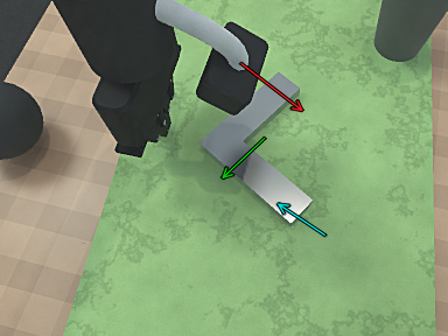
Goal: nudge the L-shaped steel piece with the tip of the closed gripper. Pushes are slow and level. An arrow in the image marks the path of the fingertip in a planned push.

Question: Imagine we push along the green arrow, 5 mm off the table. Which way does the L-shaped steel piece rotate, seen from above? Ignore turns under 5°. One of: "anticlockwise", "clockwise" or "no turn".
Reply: no turn
